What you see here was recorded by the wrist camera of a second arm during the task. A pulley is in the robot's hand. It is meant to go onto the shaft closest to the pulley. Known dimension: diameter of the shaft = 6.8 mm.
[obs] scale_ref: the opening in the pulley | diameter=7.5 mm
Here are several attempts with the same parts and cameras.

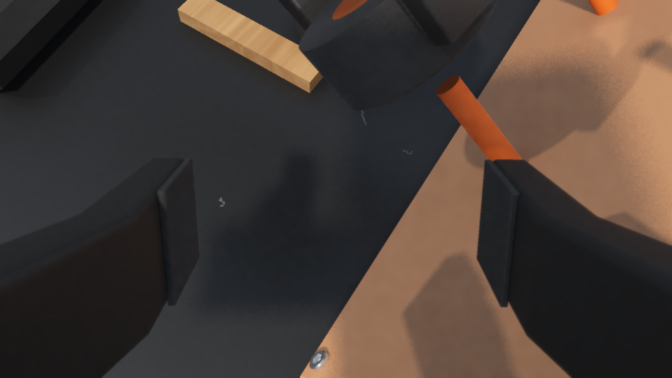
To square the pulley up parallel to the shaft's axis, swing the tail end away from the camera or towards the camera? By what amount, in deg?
0 deg

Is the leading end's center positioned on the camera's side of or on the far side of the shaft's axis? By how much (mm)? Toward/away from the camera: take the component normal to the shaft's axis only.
0 mm

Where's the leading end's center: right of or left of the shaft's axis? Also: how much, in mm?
0 mm

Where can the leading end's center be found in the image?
(419, 48)

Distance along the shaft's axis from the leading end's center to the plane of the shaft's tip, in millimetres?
12 mm

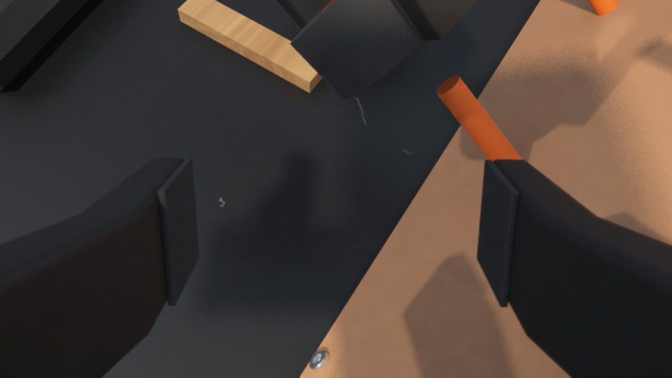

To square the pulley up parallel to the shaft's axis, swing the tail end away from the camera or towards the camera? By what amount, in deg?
7 deg towards

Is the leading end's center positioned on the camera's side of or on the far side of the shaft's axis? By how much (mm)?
4 mm to the far side

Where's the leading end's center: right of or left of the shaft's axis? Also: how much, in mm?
1 mm left

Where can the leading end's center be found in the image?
(408, 38)

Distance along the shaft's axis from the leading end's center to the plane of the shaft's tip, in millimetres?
14 mm

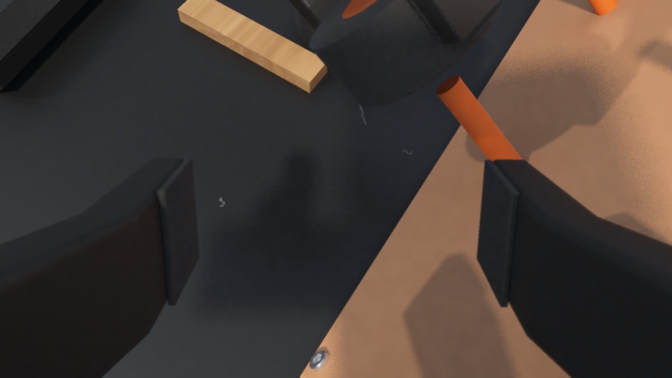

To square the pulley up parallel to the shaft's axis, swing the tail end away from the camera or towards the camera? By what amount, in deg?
0 deg

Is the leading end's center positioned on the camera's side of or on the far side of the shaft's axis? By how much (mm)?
3 mm to the far side

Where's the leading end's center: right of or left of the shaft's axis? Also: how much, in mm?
2 mm right

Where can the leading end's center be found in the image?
(427, 47)

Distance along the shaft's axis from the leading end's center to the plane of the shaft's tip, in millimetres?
10 mm

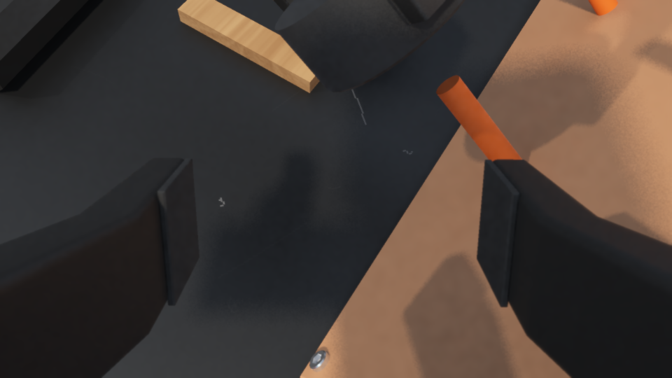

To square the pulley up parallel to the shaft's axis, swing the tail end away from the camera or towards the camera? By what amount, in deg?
0 deg

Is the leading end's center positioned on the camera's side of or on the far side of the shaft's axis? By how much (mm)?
1 mm to the camera's side

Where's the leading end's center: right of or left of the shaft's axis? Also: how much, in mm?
1 mm left

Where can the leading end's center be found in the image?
(398, 30)

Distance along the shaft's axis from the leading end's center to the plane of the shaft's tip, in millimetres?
19 mm
